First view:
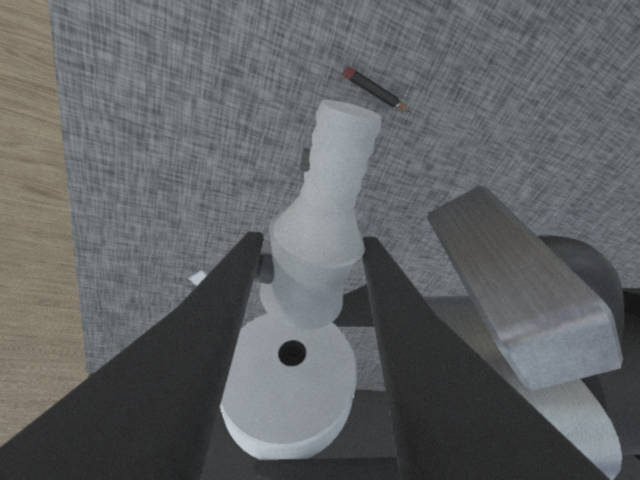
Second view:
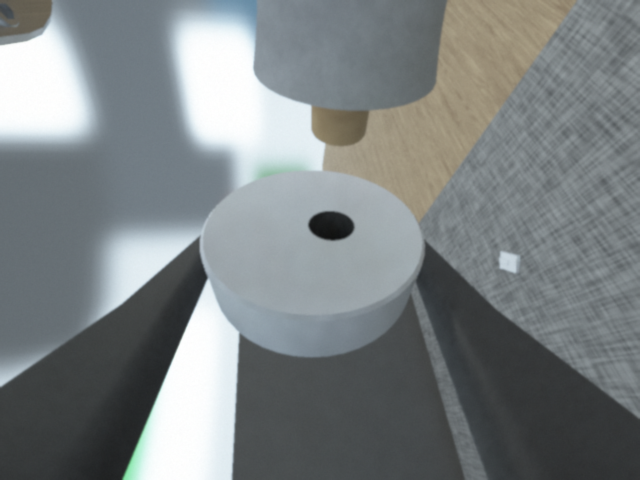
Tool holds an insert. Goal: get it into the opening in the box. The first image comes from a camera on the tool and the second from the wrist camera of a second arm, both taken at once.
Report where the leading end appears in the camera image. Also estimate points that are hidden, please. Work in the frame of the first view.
(296,314)
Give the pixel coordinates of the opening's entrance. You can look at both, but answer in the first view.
(292,352)
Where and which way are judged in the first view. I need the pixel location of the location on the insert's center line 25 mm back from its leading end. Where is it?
(309,268)
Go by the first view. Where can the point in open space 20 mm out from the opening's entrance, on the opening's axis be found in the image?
(292,324)
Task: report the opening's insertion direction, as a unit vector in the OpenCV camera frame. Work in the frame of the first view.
[-0.05, 0.83, 0.55]
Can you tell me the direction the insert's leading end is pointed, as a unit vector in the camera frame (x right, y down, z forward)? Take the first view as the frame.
[-0.22, 0.82, 0.54]
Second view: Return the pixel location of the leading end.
(338,131)
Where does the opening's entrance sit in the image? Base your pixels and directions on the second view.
(331,224)
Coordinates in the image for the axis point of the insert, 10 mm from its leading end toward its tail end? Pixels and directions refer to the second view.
(343,80)
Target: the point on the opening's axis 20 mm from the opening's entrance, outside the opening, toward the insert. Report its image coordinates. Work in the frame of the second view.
(336,156)
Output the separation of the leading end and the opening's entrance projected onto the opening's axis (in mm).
26.5
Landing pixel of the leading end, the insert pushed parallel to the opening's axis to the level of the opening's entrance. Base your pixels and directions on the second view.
(330,229)
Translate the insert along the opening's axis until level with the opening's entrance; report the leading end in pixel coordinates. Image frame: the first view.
(296,353)
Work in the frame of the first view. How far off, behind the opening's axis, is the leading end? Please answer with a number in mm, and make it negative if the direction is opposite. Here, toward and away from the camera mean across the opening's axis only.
-0.4
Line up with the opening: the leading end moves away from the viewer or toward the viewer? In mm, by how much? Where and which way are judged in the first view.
0.4 mm away
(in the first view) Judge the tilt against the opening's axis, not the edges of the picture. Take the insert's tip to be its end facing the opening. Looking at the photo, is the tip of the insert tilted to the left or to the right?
To the left.
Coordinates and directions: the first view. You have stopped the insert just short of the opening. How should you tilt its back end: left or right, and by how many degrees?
Left, 10°
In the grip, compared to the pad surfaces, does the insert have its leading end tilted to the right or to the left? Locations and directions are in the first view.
left
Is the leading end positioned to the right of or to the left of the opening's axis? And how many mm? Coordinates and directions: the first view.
1.8 mm right
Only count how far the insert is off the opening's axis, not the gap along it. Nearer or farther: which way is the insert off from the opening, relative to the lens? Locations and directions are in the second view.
Nearer
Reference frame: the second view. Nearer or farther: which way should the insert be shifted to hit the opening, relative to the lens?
Farther
